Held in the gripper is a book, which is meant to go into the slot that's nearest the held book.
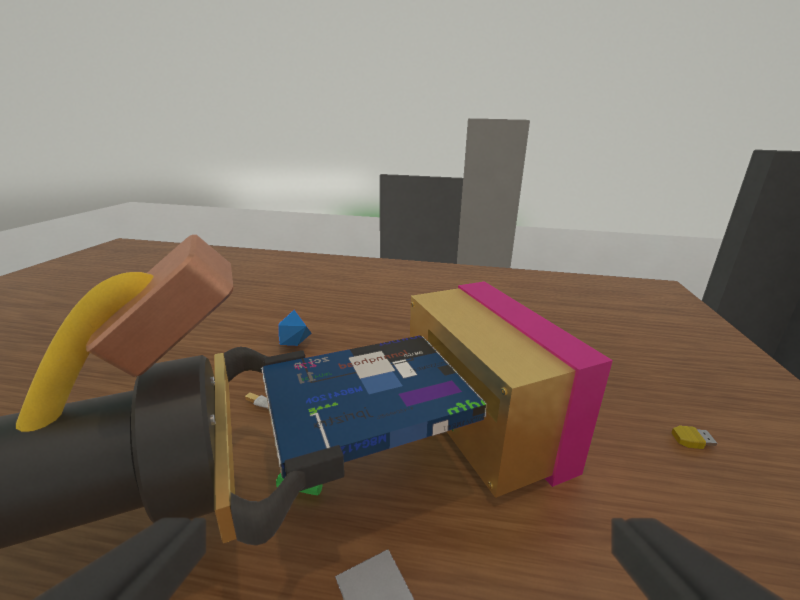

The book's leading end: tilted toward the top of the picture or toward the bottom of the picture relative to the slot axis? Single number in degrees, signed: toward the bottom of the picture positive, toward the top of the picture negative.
0.0
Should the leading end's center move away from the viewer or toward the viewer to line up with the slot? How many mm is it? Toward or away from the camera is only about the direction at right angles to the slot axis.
0.0 mm
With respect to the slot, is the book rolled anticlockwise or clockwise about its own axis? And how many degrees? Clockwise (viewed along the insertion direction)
0.0°
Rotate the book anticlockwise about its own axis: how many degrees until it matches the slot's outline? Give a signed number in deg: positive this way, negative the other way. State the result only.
0.0
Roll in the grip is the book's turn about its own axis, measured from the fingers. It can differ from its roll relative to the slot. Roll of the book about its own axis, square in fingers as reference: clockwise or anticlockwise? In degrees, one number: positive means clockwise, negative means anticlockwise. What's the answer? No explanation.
0.0
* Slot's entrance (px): (458, 369)
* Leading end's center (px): (450, 371)
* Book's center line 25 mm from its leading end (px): (416, 379)
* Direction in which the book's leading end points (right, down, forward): [0.91, -0.14, 0.38]
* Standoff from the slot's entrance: 6.1 mm
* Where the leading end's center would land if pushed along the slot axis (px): (458, 369)
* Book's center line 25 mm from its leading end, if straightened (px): (416, 379)
